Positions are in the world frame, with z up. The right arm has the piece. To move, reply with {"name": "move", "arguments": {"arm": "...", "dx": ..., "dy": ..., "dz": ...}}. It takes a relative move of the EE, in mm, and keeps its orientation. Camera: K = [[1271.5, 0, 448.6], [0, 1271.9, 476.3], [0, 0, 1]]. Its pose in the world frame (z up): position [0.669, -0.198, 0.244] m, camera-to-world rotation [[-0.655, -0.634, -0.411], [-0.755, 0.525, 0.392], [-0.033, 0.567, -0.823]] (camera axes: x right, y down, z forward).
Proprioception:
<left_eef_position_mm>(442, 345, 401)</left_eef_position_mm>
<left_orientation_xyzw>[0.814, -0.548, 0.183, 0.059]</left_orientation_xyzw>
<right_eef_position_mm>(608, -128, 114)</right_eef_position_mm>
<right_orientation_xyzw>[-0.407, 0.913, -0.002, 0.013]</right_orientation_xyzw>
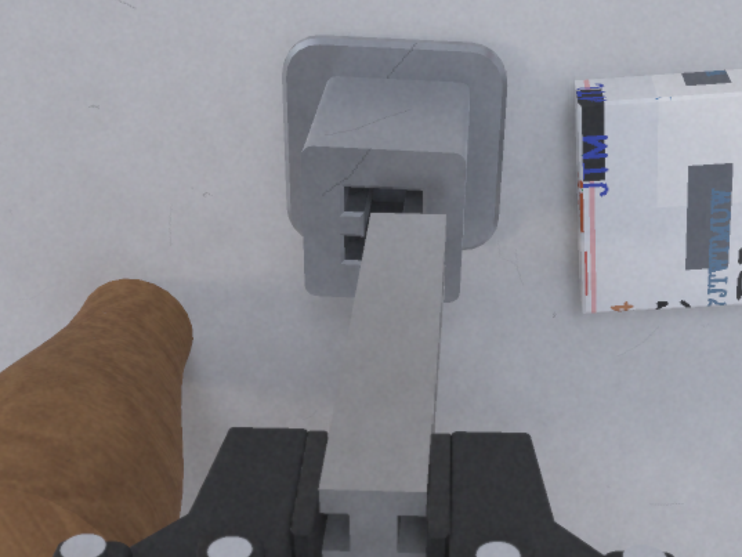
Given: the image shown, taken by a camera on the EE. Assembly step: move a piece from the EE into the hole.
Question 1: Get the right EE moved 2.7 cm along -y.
{"name": "move", "arguments": {"arm": "right", "dx": 0, "dy": -27, "dz": 0}}
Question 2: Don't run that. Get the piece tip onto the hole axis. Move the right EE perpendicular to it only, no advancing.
{"name": "move", "arguments": {"arm": "right", "dx": 3, "dy": 3, "dz": 0}}
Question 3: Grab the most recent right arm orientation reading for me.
[-0.407, 0.913, -0.002, 0.013]
